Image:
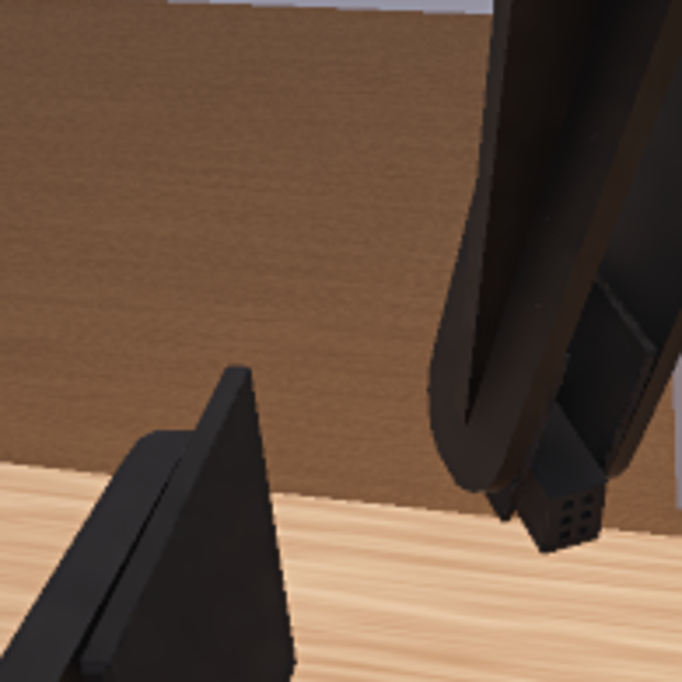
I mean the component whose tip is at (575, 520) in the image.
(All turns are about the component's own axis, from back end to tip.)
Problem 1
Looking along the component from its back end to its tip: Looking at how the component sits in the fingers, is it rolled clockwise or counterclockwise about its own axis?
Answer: clockwise
